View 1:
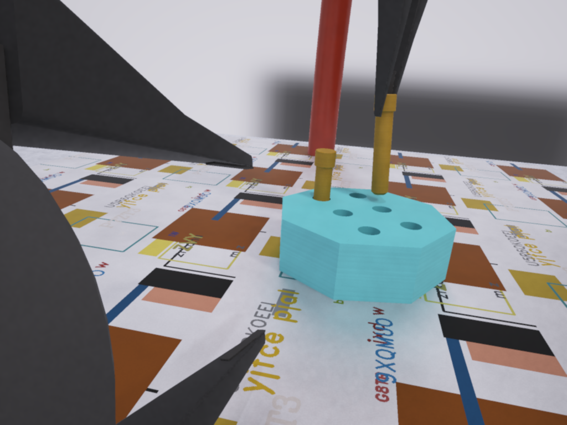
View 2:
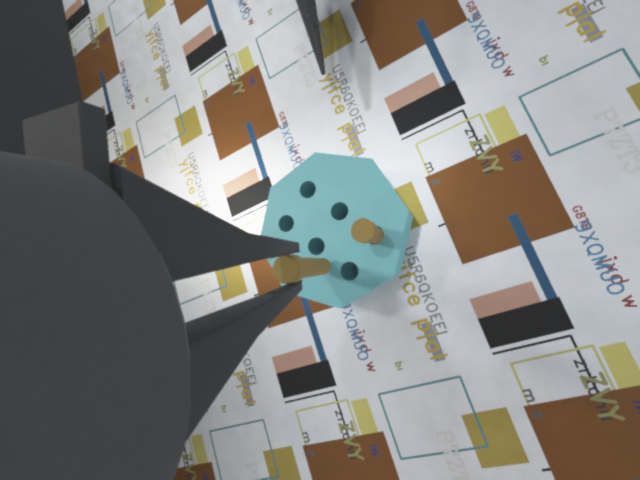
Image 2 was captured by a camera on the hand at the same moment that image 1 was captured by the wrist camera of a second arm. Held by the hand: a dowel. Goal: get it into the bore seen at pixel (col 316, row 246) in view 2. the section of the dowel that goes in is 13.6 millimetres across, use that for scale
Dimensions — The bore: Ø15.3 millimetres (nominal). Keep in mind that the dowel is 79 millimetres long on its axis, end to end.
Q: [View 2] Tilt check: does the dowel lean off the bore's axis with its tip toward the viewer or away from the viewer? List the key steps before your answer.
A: Tip at (323, 266)
50 mm back along its center line: (302, 267)
If it were straight, that would be at (297, 267)
The difference has a component of 5.6 px toward the viewer
At about 1.38 px/mm, that's 5.6 / 1.38 = 4.1 mm
Its rear end leans asin(4.1 / 50) = 5° that way, so its tip points away from the viewer
=> Away

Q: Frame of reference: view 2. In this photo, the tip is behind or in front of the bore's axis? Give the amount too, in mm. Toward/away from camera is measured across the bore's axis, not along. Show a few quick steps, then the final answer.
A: View 2: tip at (323, 266), bore at (316, 246)
View 1: tip at (379, 193), bore at (381, 209)
Let g be the gap along the axis, d the offset away from view 2's camera, and s the offset downward in view 2
s ≈ 16.4 mm
In view 2 it looks -7.6 mm out along the axis: 0.37 g + 0.93 d - 0.08 s = -7.6
In view 1 it looks 12.5 mm out along the axis: 0.95 g - 0.1 d + 0.3 s = 12.5
Solving: g = 7.0 mm, d = -9.5 mm
=> In front, 9.5 mm

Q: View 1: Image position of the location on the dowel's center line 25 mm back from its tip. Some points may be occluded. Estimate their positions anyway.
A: (381, 163)

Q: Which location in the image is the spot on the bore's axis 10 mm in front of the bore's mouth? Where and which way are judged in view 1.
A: (383, 197)

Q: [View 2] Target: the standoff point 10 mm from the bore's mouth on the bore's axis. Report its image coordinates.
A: (311, 245)

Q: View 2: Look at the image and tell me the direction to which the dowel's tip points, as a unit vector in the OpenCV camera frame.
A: [0.28, 0.07, 0.96]

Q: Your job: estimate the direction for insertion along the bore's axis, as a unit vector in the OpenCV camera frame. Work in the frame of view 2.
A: [0.36, 0.07, 0.93]

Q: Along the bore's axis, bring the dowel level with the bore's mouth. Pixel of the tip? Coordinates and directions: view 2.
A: (326, 266)

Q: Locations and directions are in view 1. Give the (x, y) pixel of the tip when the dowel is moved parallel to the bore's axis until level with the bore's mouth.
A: (378, 201)
